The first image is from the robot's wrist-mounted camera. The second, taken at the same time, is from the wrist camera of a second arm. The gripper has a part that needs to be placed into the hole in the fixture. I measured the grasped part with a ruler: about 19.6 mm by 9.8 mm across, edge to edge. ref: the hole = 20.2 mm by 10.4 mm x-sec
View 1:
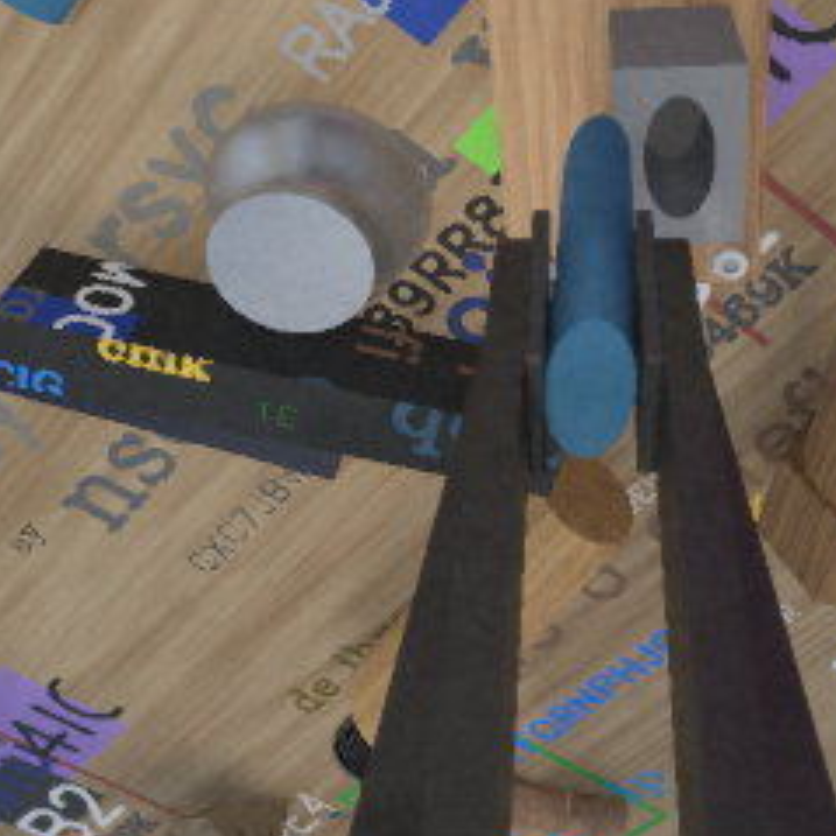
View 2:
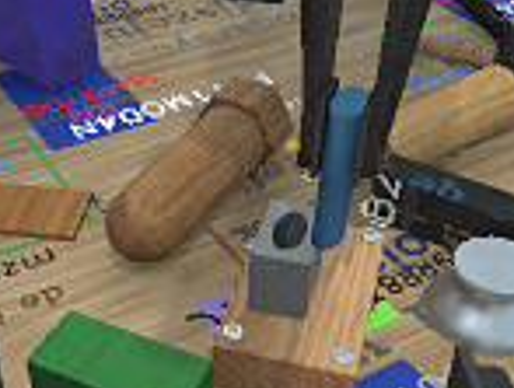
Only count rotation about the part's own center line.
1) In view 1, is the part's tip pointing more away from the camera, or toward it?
Away
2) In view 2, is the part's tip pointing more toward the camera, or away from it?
Away
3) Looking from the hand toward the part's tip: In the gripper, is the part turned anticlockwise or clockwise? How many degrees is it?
4 degrees clockwise
